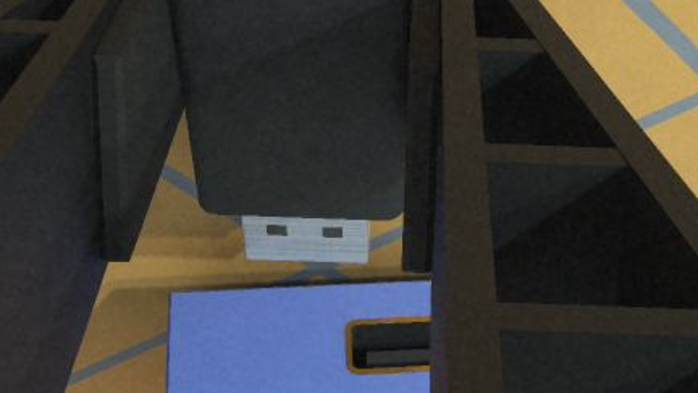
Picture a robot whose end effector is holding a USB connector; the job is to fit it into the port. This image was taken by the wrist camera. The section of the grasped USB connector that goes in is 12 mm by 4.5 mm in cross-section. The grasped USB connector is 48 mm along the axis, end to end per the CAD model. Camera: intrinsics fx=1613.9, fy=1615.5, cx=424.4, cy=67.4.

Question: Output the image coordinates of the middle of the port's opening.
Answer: (412, 344)
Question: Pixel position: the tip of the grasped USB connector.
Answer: (308, 242)
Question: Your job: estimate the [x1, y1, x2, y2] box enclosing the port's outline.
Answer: [350, 319, 474, 369]
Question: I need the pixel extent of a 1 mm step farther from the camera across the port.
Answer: 8.5
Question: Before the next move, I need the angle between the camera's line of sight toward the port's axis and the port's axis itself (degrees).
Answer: 28.2 degrees
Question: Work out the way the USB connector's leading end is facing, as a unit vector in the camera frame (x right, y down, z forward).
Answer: [-0.03, 0.61, 0.79]
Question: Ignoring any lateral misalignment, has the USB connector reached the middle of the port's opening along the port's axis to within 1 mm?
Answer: no
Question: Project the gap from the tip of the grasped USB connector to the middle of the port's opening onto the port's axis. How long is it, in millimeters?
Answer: 16 mm
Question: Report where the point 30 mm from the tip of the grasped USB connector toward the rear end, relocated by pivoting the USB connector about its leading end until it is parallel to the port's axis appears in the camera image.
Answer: (298, 53)
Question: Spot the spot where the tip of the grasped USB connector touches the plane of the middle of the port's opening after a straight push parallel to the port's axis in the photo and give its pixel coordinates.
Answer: (312, 321)
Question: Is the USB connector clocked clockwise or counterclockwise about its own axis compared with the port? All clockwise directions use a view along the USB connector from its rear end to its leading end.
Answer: clockwise
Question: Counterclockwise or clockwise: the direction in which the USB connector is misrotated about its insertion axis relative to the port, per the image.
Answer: clockwise
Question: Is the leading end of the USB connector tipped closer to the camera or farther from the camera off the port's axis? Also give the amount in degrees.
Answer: 0.0 degrees
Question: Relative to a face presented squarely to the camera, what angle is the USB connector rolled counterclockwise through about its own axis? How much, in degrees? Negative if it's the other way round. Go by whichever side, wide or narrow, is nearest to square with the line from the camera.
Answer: -6.6
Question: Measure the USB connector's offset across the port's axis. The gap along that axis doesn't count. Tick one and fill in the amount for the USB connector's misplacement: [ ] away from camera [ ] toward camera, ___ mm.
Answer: Away from camera, 3 mm
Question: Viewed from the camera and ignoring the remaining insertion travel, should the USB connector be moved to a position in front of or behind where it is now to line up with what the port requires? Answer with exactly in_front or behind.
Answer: in_front
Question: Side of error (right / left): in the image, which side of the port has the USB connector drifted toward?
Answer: Left
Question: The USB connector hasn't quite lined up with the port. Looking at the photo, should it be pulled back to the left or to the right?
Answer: It should be pulled back to the right.
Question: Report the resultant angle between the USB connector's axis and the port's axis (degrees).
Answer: 0.0 degrees
